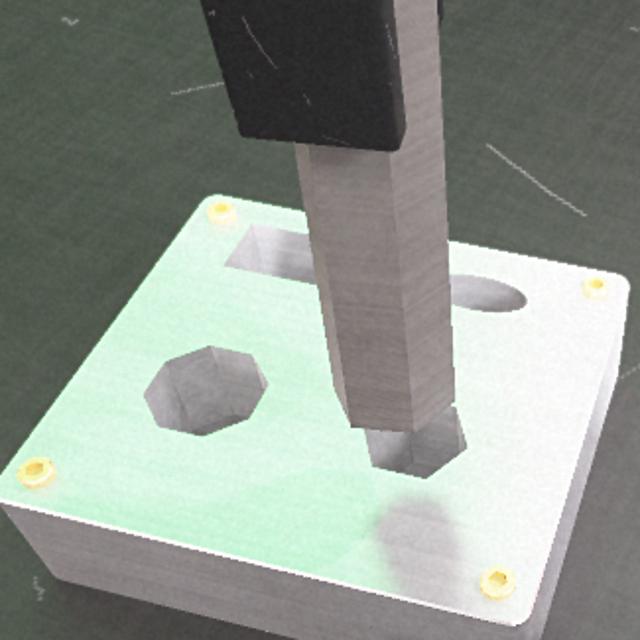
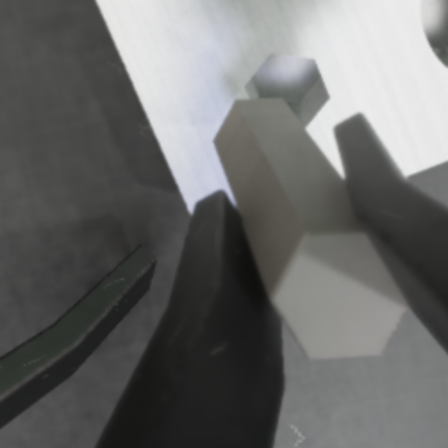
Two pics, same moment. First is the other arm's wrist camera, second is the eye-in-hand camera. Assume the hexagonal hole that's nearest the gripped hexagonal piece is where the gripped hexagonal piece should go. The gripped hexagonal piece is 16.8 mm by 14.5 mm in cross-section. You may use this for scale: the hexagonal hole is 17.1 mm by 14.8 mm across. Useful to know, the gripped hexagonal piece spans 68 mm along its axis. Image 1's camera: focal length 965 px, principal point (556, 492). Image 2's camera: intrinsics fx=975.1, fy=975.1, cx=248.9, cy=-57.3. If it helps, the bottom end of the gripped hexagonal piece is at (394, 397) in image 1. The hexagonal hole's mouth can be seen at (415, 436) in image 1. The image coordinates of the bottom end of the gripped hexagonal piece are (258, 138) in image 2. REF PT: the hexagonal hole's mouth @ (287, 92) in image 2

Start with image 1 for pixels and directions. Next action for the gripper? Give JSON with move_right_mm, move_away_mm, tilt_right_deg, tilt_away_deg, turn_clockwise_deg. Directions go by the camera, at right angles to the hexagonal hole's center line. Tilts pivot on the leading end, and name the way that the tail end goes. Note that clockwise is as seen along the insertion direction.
{"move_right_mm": 2.1, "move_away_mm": 6.3, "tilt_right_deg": -2, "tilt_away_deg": -9, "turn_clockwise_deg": 8}
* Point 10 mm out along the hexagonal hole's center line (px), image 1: (409, 393)
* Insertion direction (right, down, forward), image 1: [-0.04, 0.58, 0.82]
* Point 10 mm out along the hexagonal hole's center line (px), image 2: (289, 108)
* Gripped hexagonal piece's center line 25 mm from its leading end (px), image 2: (281, 179)
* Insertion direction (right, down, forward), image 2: [0.00, -0.15, 0.99]
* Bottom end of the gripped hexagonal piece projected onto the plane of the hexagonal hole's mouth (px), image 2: (257, 108)
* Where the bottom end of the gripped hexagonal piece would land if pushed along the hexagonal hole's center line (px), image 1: (405, 470)
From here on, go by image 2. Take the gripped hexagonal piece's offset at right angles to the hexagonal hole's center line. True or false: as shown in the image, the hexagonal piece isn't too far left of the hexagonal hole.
False
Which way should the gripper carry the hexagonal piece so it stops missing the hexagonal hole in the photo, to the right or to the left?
It should carry it to the right.
